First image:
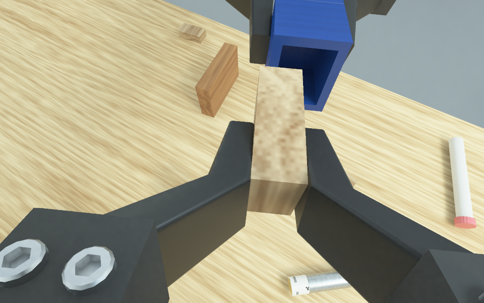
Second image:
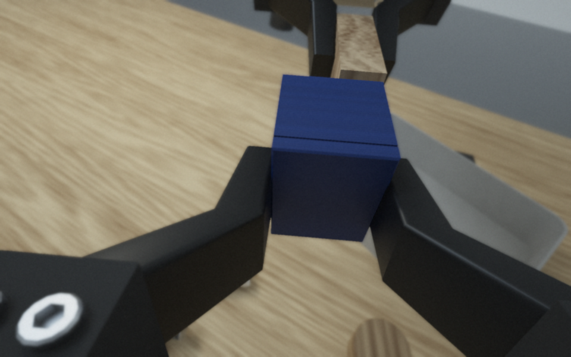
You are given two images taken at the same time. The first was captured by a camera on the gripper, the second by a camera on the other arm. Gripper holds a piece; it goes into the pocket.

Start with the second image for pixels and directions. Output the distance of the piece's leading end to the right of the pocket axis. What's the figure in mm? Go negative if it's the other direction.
9
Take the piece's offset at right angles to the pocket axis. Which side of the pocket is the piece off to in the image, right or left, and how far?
Right, 9 mm
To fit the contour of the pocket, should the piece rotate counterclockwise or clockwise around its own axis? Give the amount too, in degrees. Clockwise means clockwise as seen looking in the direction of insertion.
1° clockwise
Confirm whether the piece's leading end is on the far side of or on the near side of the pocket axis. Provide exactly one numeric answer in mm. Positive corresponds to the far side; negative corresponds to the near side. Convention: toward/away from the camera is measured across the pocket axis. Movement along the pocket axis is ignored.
0
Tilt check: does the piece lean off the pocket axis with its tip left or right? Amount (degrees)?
0°
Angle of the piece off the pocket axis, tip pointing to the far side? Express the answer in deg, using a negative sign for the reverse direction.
0
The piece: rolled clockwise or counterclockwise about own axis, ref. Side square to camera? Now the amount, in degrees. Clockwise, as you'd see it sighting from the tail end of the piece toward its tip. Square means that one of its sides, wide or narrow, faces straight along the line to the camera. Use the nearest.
18° counterclockwise
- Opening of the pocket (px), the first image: (301, 78)
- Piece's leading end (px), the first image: (276, 91)
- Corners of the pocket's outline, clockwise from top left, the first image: (282, 45), (338, 50), (316, 105), (271, 100)
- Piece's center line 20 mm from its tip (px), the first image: (274, 146)
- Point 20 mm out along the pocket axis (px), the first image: (303, 126)
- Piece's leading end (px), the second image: (355, 101)
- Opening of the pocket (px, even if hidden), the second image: (324, 128)
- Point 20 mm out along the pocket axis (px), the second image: (323, 84)
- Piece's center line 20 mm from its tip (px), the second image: (351, 63)
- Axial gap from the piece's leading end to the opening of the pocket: 10 mm
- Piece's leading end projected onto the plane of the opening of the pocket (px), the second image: (358, 124)
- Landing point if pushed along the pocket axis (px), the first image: (276, 70)
